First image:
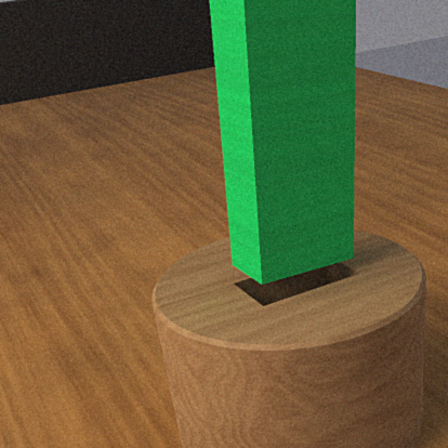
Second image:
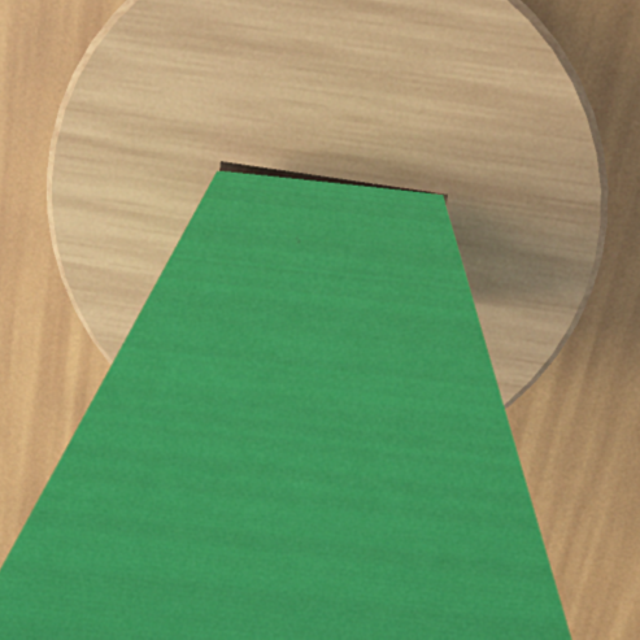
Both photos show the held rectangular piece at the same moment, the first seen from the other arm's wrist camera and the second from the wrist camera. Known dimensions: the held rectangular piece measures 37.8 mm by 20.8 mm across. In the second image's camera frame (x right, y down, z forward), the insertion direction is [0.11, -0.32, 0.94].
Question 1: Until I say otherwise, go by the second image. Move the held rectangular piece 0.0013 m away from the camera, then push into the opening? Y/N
No. Tilt the held rectangular piece's tail end 3° left, pivoting on its tip. Then make that move, and guide it straight in.
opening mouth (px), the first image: (296, 278)
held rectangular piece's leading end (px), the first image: (293, 261)
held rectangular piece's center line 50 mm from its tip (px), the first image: (287, 113)
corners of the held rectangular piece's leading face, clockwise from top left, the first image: (232, 264), (320, 240), (353, 257), (261, 284)
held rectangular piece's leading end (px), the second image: (323, 242)
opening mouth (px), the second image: (324, 239)
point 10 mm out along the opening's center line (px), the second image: (320, 256)
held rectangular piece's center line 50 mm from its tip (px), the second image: (310, 355)
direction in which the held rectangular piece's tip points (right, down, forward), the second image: [0.06, -0.33, 0.94]
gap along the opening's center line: 0.0062 m
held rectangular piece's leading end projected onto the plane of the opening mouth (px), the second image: (325, 232)
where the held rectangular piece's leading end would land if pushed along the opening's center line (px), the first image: (294, 277)

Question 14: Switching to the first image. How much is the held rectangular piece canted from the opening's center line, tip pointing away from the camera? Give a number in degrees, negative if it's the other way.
-1

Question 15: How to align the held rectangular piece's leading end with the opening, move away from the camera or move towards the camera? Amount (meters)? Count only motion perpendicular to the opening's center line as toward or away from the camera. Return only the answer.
towards, 0.0012 m
